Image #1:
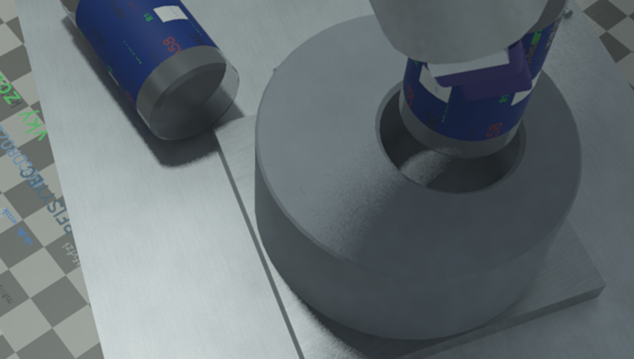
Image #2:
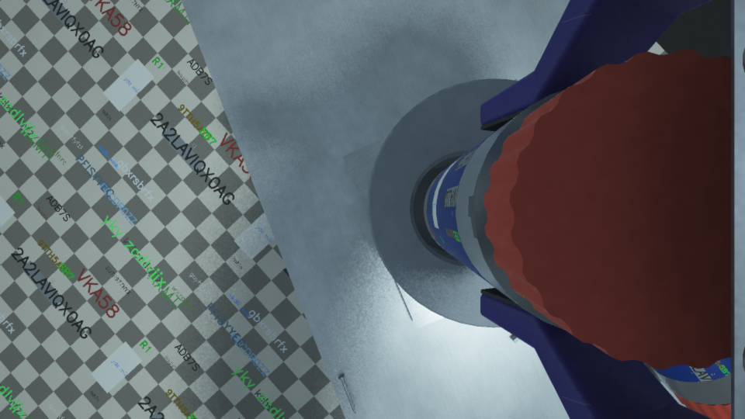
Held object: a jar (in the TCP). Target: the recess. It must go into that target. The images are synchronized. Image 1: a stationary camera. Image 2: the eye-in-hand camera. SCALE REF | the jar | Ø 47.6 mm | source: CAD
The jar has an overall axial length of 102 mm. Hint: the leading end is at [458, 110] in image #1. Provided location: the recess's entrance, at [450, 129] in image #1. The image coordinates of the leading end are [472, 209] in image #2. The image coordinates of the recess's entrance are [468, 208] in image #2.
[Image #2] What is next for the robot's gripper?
It's lined up and straight, so slide it straight in.
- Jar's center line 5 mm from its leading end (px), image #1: [460, 103]
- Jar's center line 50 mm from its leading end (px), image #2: [515, 209]
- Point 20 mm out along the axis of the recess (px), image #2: [479, 208]
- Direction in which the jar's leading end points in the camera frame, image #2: [0.05, 0.00, 1.00]
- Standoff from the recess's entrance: 12.1 mm
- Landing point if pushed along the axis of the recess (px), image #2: [466, 209]
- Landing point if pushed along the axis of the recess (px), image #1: [453, 128]
